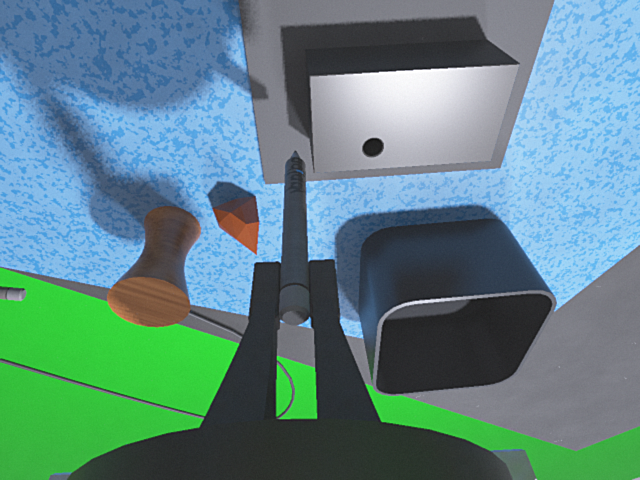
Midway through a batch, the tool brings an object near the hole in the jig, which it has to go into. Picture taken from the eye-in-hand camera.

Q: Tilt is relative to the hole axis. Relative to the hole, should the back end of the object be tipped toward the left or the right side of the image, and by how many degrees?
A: Toward the right side, 2 degrees
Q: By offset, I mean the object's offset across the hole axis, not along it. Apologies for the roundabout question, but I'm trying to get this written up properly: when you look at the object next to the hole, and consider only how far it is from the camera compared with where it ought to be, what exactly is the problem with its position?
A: It's too close to the camera
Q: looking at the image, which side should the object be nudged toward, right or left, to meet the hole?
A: right
